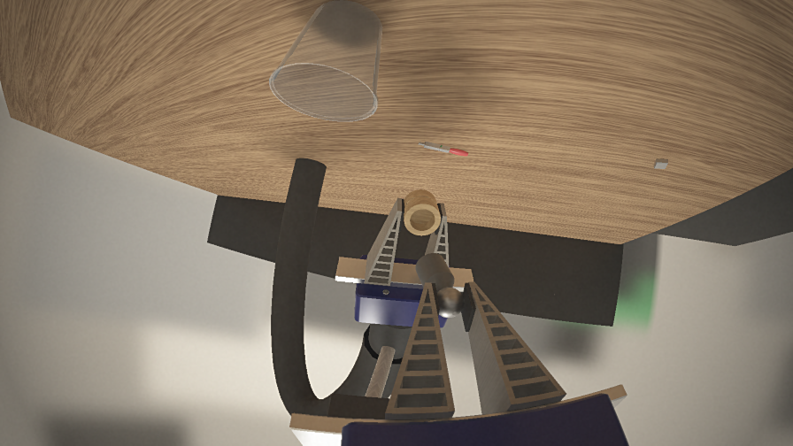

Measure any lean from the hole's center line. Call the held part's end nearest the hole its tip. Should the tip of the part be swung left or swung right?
It should be swung right.
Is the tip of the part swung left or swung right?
It's swung left.
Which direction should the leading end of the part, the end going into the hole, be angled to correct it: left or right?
right
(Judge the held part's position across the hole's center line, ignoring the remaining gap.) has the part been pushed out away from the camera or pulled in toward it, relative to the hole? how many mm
pushed out away from the camera, 2 mm
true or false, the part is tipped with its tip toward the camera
true
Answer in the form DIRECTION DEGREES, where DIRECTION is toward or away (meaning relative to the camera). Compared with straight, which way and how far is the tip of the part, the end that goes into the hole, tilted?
toward 3
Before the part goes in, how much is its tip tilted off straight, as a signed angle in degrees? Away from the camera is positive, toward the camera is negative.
-3°
